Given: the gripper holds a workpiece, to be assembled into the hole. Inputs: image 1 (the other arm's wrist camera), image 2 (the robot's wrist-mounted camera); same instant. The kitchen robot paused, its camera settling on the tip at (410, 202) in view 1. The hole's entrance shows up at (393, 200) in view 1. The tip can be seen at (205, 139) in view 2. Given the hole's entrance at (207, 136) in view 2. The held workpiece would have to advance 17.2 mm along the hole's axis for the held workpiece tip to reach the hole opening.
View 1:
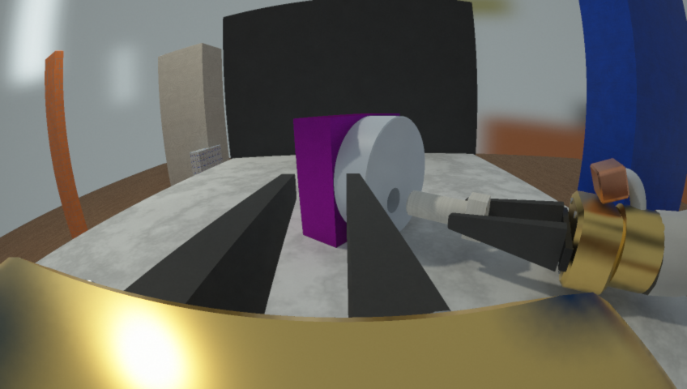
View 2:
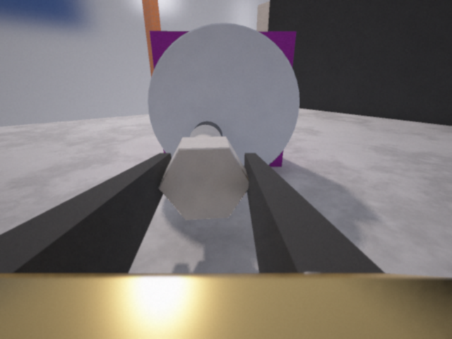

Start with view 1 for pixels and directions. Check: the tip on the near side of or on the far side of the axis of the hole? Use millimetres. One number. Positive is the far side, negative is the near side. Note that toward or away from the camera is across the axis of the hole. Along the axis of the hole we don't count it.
-1.0
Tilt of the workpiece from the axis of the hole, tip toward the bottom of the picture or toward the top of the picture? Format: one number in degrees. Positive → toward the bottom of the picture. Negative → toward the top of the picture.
0
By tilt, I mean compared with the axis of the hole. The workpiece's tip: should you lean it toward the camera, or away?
away
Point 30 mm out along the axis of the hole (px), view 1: (423, 206)
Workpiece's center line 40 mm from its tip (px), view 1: (453, 211)
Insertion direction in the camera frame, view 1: [-0.77, -0.17, 0.62]
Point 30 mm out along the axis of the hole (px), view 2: (205, 147)
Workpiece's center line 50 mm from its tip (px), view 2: (205, 168)
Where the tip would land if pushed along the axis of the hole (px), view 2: (207, 134)
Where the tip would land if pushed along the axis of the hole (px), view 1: (393, 198)
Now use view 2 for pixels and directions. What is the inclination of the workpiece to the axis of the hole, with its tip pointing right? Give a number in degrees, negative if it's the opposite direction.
-4
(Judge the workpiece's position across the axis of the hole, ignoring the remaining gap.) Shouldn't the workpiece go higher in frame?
No
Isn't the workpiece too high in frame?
Yes
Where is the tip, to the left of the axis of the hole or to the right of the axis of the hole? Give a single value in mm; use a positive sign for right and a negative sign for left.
-0.4
